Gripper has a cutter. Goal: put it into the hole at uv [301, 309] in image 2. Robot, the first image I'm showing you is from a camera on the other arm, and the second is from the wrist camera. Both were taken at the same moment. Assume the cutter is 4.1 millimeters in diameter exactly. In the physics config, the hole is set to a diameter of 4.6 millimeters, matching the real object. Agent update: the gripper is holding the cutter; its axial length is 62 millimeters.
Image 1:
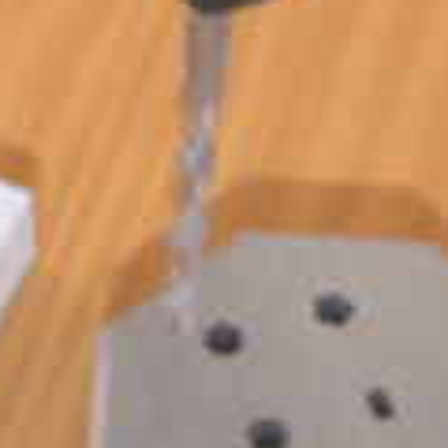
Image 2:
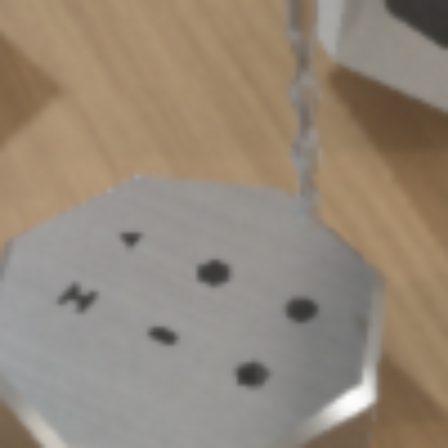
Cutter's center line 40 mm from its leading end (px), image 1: (206, 42)

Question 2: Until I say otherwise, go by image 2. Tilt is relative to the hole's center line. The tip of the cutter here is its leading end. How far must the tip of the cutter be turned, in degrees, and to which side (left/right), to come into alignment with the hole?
2 degrees, left

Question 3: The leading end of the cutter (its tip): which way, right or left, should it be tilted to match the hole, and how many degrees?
Left, 2°
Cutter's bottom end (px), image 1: (176, 326)
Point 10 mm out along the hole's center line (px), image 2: (302, 258)
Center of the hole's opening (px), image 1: (223, 339)
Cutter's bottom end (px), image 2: (306, 219)

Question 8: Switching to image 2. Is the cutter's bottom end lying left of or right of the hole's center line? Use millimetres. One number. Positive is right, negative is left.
0

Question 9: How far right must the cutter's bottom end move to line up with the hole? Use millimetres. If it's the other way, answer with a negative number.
0

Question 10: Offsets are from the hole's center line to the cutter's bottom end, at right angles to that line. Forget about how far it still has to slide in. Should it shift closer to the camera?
Yes
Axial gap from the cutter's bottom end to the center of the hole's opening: 9 mm
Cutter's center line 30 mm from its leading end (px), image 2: (302, 48)
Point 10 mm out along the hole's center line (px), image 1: (228, 280)
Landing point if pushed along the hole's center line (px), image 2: (304, 267)
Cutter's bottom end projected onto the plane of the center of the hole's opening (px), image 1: (174, 380)
